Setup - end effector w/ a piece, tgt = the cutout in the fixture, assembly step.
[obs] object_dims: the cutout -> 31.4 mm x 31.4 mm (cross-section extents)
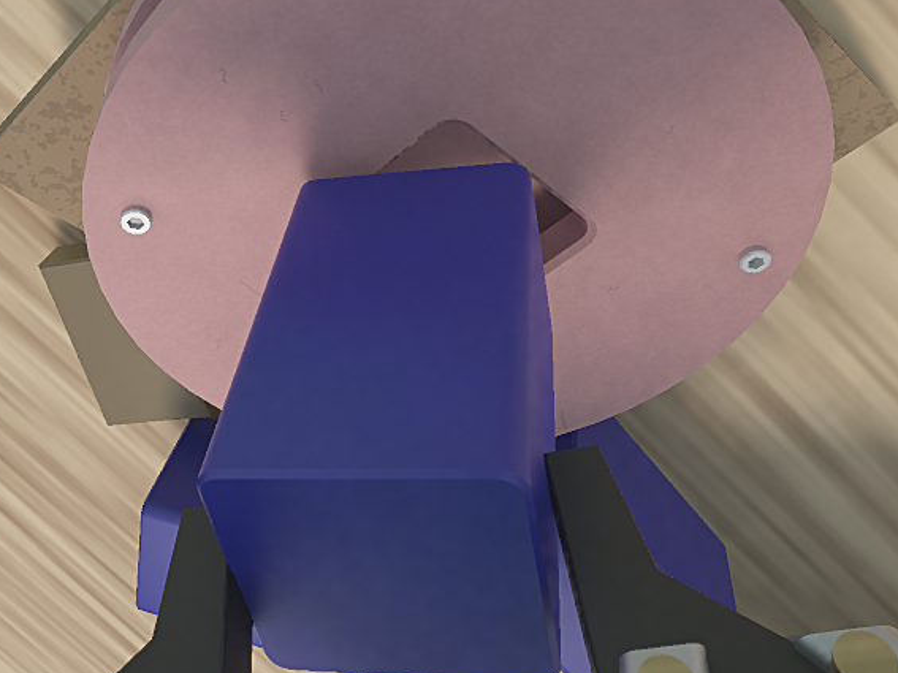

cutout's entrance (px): [445, 240]
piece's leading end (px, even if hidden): [427, 262]
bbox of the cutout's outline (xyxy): [294, 118, 598, 341]
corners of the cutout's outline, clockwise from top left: [294, 248], [451, 118], [598, 232], [441, 341]
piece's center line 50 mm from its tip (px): [382, 583]
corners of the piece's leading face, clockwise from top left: [301, 182], [524, 162], [549, 338], [346, 346]
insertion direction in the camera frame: [-0.01, -0.61, 0.79]
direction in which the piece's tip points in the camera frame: [0.19, -0.52, 0.83]
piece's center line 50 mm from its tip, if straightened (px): [485, 620]
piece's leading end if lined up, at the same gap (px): [452, 274]

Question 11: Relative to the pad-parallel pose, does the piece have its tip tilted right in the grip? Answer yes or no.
yes

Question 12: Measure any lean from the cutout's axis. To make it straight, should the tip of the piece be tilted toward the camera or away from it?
The tip should be tilted 8° toward the camera.

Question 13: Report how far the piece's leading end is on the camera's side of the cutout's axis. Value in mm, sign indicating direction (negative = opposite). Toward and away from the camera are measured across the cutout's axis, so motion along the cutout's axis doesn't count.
3

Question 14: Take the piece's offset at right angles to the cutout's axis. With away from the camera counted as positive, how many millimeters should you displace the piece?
3 mm

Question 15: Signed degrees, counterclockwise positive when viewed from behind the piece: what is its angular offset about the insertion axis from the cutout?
-34

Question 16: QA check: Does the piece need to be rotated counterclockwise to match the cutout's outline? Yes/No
Yes

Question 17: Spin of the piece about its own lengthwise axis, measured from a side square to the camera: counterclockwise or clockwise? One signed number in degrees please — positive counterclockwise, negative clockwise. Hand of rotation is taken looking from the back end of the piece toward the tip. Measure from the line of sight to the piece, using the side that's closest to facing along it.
16

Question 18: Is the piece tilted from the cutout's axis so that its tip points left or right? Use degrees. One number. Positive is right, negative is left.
11

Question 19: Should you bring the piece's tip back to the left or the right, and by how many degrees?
The left, 11°
